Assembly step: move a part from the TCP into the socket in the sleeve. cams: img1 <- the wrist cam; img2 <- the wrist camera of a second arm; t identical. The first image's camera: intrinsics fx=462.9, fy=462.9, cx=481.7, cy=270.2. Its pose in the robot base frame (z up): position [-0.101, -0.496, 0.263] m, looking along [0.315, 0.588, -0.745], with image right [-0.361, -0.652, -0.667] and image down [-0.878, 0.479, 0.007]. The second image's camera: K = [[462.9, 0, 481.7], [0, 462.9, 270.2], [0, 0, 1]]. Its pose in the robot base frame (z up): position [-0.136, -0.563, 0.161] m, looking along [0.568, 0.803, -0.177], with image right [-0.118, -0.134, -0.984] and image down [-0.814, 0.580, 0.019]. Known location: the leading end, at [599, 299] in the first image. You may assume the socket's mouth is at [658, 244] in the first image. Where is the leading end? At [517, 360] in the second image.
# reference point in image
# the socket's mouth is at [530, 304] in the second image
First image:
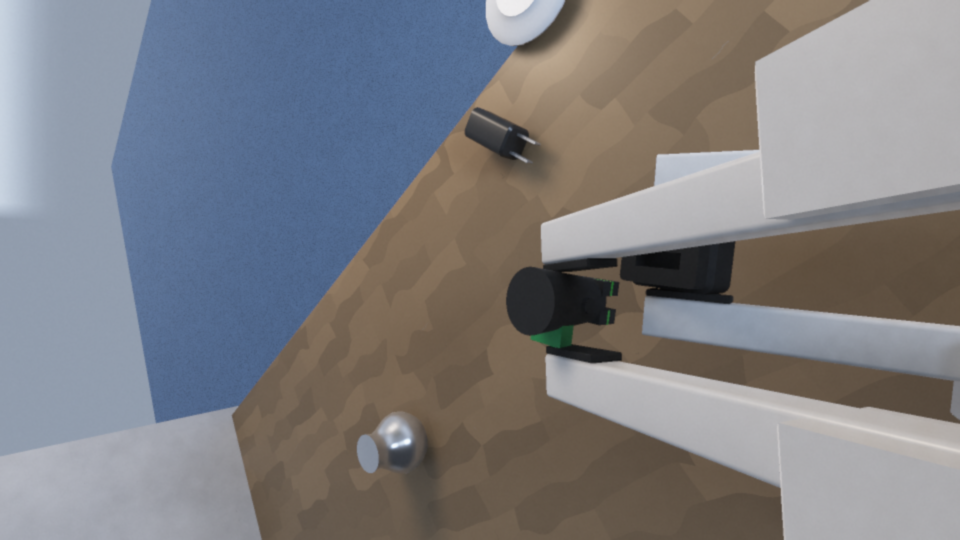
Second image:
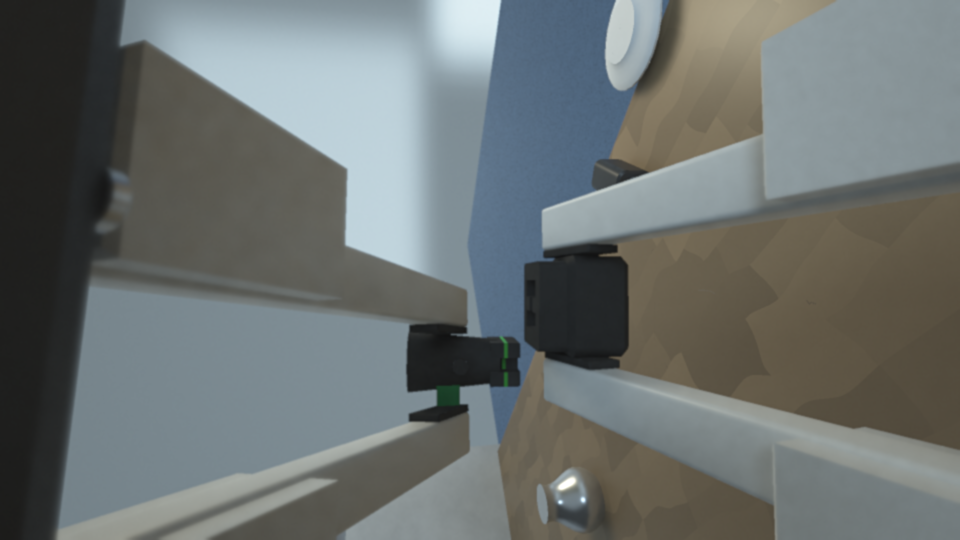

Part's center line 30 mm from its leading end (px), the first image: [539, 300]
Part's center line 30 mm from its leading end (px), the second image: [423, 361]
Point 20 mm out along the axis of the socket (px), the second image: [460, 304]
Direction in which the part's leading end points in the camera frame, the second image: [1.00, 0.00, 0.08]
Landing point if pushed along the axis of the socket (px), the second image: [520, 360]
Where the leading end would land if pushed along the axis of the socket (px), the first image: [601, 299]

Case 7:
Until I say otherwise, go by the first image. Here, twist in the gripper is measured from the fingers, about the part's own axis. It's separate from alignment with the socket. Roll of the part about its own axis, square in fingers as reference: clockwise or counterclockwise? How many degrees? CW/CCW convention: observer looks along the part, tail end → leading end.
Clockwise, 10 degrees

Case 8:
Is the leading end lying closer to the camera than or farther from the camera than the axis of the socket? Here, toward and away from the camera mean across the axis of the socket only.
Farther

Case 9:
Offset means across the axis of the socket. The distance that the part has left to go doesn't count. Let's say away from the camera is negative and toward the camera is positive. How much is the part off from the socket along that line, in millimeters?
-18.7 mm
